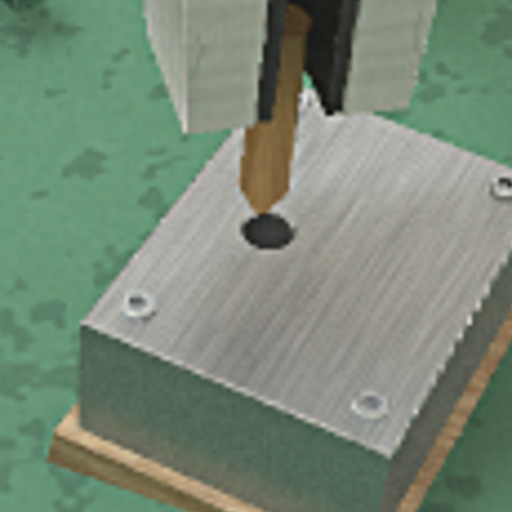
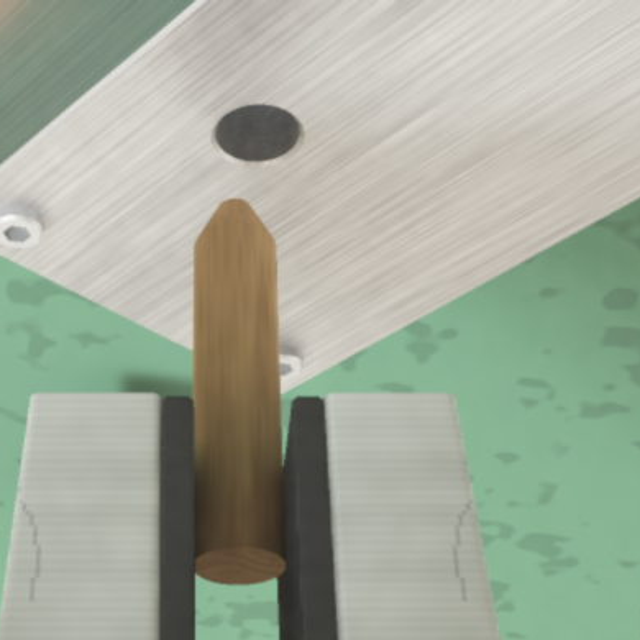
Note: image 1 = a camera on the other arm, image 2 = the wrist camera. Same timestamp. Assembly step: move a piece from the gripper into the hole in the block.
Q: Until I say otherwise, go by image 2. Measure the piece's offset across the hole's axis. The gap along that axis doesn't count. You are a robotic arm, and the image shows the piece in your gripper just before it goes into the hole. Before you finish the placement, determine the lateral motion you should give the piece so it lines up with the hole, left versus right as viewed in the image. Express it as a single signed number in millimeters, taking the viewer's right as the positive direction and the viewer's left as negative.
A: +2.1 mm
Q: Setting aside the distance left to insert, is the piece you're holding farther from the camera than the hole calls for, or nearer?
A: Farther
